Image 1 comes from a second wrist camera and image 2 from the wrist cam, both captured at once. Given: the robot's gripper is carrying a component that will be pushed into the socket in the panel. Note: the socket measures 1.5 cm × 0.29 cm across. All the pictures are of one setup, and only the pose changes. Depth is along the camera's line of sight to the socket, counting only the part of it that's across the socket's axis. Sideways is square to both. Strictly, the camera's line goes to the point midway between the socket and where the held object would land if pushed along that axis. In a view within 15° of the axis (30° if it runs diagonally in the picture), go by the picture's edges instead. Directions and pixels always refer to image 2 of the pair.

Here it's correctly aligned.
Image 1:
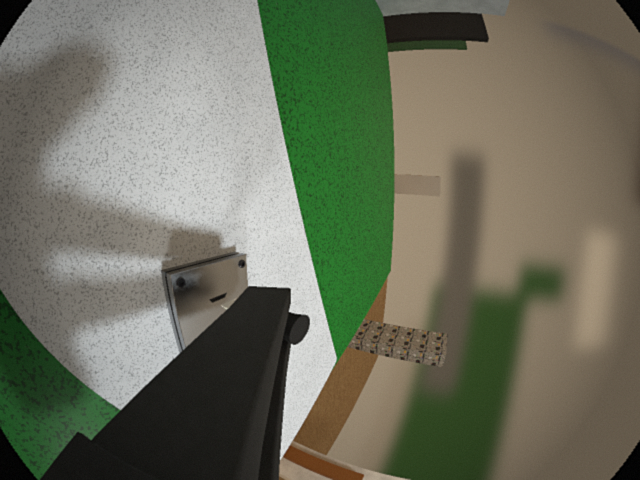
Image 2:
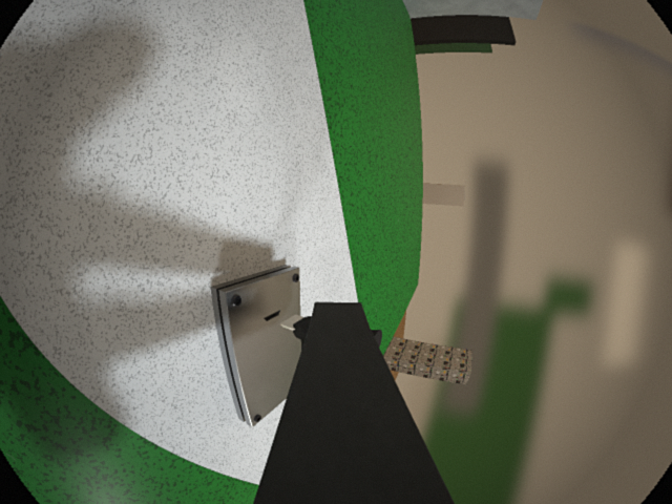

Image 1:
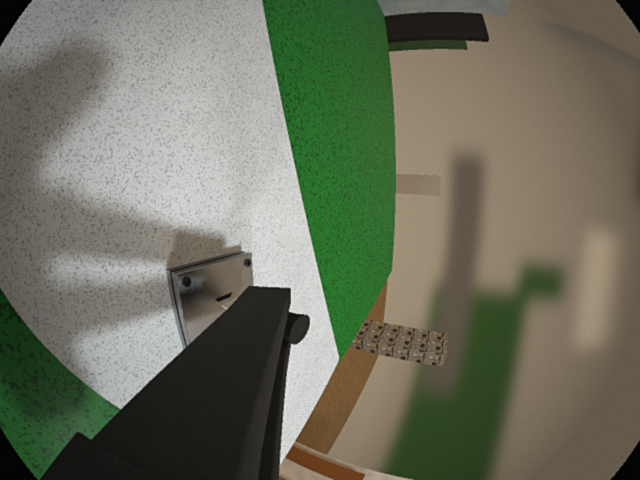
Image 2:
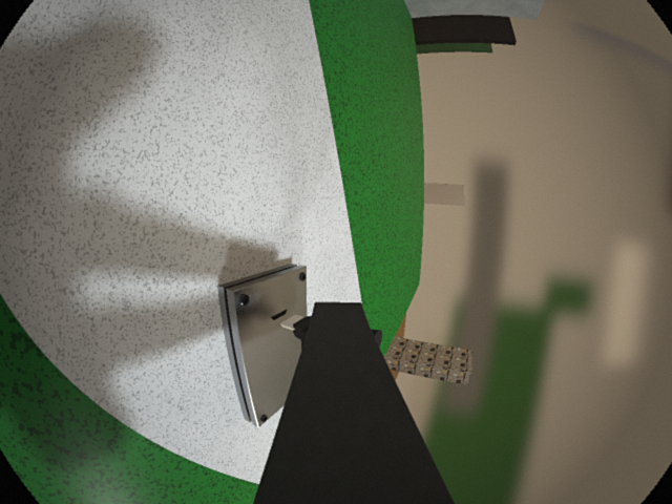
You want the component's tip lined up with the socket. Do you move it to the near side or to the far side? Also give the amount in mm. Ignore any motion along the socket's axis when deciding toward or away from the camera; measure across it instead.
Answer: 1.0 mm to the far side
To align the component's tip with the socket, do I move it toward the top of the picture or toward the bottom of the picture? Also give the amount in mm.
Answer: 1.8 mm up
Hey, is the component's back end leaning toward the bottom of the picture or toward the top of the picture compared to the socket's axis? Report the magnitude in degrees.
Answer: 0.2 degrees up
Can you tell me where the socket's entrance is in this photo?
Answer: (279, 315)
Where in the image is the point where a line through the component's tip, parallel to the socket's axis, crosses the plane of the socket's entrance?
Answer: (277, 317)
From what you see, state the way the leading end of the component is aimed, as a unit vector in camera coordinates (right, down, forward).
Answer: [-0.89, -0.10, 0.45]

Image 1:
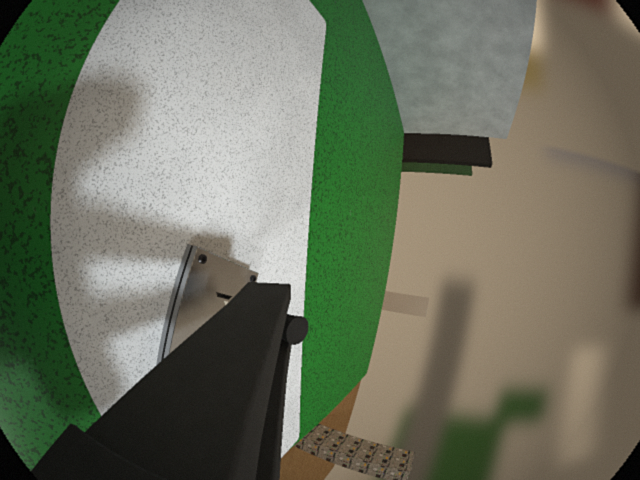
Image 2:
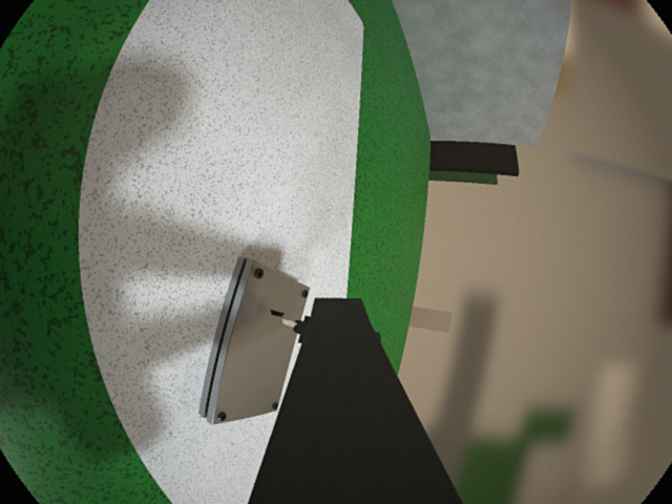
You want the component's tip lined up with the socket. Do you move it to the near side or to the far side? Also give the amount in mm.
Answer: 2.0 mm to the far side
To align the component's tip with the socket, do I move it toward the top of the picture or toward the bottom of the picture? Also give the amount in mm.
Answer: 2.7 mm up
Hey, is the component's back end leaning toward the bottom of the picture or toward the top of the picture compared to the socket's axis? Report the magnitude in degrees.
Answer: 0.0 degrees
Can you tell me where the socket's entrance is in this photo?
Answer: (277, 313)
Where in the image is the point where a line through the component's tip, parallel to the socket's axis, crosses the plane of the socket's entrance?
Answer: (273, 317)
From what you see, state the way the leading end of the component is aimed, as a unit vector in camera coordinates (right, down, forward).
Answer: [-0.86, -0.07, 0.51]

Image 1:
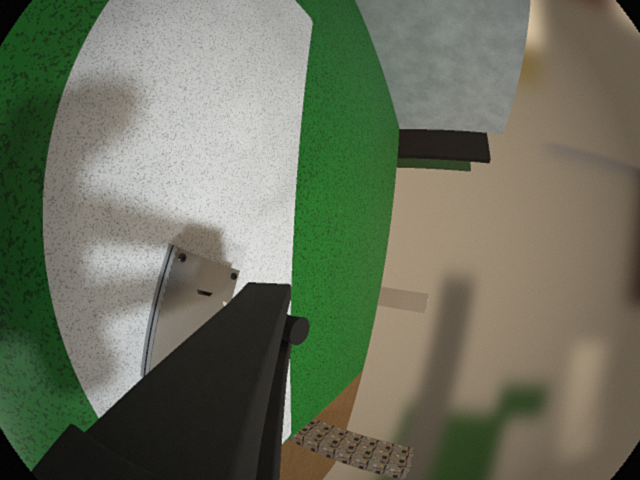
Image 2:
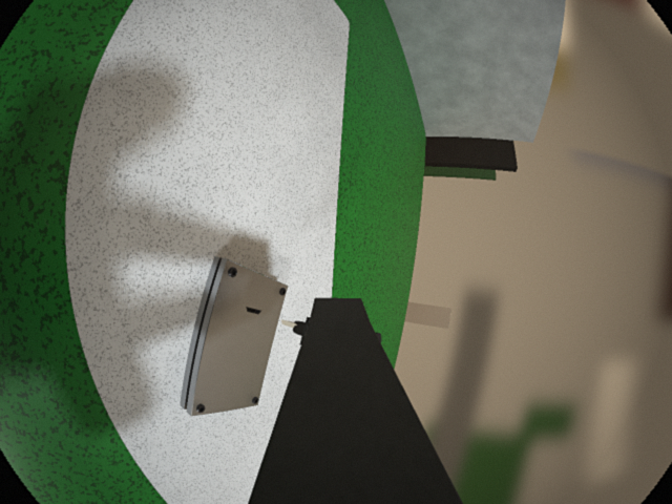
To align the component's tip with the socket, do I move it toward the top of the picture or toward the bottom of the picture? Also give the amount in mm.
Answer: 0.0 mm
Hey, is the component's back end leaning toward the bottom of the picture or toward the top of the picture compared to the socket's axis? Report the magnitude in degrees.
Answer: 0.1 degrees up
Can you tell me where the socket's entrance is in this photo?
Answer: (253, 310)
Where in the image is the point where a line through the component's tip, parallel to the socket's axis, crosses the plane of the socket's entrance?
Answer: (253, 310)
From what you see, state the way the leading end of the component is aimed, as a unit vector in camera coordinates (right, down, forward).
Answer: [-0.89, -0.10, 0.44]
